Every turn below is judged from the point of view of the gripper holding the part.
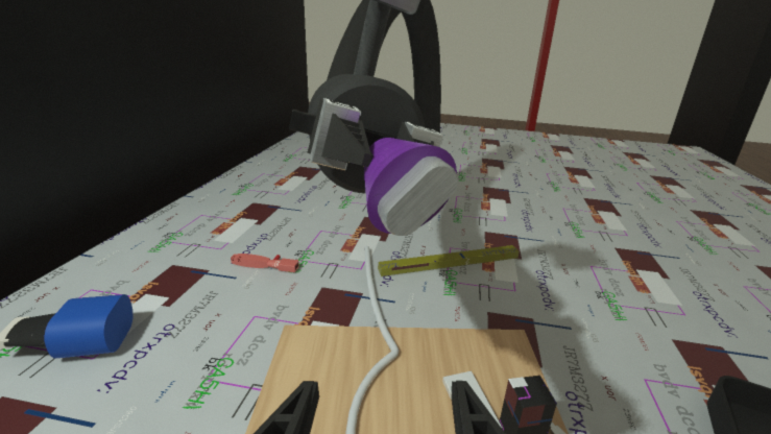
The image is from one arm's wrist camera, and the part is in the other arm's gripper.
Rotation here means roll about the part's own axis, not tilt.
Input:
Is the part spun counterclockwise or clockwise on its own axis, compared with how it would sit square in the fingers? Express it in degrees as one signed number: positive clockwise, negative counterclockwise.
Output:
-30
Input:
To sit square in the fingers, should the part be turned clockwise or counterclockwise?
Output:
clockwise
